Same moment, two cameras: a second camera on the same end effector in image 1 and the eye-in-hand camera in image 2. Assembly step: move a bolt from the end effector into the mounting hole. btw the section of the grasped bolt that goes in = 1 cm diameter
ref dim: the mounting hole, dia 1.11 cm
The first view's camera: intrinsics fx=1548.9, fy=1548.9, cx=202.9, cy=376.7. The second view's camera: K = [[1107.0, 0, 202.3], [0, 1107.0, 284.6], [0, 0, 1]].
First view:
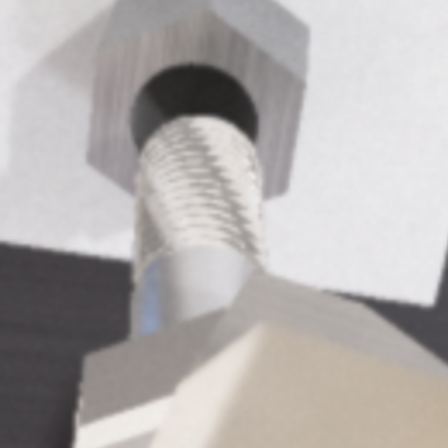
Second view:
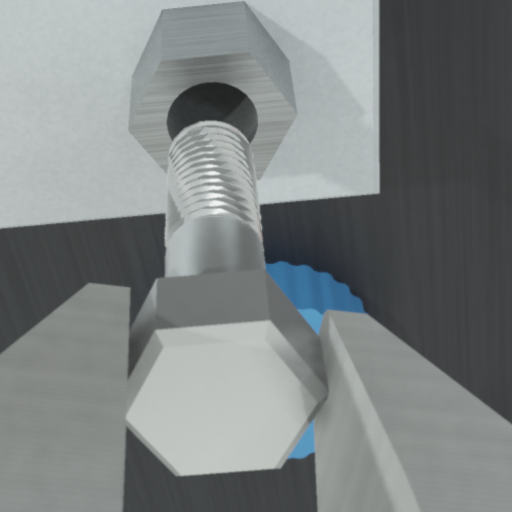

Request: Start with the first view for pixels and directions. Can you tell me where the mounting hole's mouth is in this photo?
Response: [194, 124]
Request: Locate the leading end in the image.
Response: [198, 170]
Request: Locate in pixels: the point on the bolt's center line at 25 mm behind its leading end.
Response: [202, 335]
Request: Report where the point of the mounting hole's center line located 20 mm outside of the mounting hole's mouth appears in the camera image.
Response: [171, 230]
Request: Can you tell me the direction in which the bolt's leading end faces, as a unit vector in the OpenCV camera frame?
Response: [-0.01, -0.56, 0.83]
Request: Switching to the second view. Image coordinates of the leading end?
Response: [210, 158]
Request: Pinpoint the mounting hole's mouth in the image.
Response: [212, 122]
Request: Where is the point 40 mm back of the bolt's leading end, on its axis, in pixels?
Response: [219, 377]
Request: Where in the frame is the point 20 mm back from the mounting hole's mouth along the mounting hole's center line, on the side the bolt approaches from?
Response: [216, 219]
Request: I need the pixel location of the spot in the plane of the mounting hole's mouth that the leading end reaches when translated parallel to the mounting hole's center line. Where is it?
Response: [208, 115]
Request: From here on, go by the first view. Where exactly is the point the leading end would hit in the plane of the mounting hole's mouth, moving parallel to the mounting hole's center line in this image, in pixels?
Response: [207, 122]
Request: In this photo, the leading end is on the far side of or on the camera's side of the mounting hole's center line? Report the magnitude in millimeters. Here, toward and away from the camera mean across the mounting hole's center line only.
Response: Camera's side, 0.4 mm
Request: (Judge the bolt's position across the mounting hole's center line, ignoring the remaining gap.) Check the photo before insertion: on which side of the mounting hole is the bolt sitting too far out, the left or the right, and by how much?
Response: The right, 1.1 mm
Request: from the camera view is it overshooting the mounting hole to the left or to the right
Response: to the right
